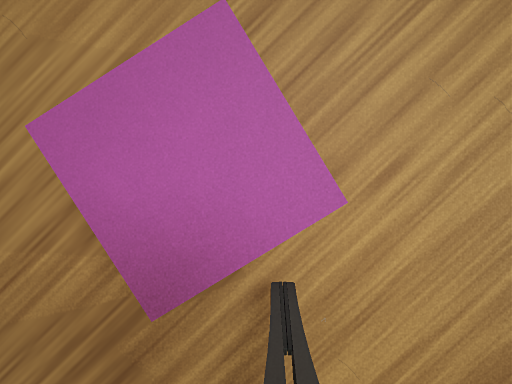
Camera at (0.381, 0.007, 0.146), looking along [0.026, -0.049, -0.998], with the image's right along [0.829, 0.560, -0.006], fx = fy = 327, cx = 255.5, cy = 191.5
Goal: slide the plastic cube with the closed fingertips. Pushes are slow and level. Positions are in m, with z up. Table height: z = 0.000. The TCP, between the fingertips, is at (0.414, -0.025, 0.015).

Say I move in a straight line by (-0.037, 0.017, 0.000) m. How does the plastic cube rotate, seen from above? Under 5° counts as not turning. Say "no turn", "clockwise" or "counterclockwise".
no turn
